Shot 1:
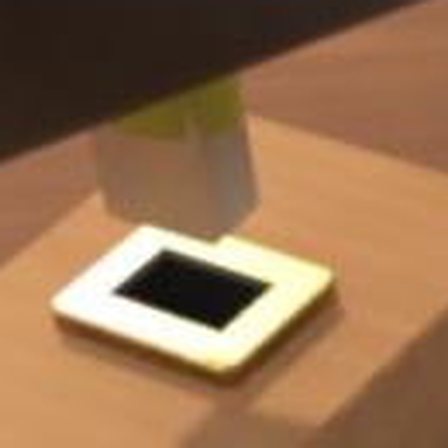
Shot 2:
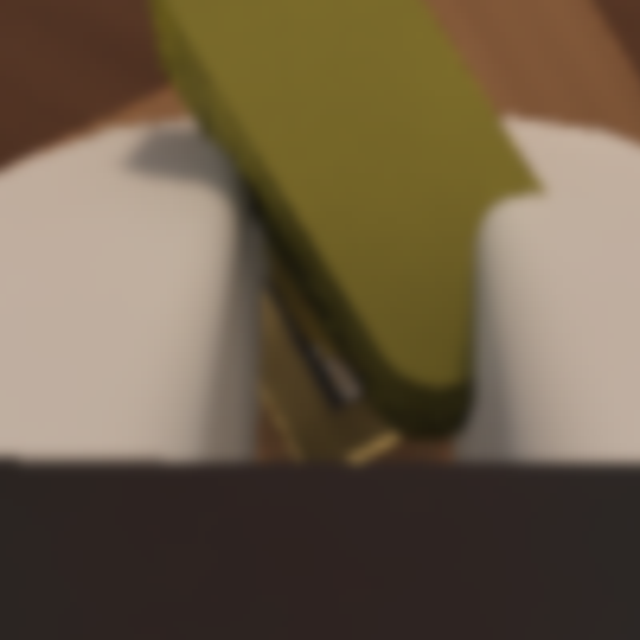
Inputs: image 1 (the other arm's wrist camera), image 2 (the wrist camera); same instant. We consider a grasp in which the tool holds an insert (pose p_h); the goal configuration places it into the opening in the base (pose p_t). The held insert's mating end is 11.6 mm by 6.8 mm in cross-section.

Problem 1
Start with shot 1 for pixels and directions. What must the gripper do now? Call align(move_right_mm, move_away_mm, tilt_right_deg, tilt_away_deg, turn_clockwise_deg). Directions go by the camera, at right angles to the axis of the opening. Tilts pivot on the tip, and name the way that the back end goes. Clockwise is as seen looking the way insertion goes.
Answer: align(-0.6, 2.0, 0, 3, 3)

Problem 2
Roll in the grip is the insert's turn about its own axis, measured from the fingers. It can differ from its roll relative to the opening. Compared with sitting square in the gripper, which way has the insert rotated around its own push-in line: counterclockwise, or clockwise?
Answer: It has rotated counterclockwise, by 31.9 degrees.
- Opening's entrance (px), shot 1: (191,288)
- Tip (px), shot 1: (183,212)
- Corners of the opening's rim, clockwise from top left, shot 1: (114,292), (164,250), (270,285), (220,329)
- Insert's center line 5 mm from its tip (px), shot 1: (174,164)
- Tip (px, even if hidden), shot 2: (345,305)
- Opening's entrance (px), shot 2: (340,305)
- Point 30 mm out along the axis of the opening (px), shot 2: (359,193)
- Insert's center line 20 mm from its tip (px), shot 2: (353,244)
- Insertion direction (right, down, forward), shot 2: [-0.04, 0.35, 0.94]
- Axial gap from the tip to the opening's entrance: 9 mm
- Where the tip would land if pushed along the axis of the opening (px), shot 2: (340,333)
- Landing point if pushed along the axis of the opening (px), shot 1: (200,300)
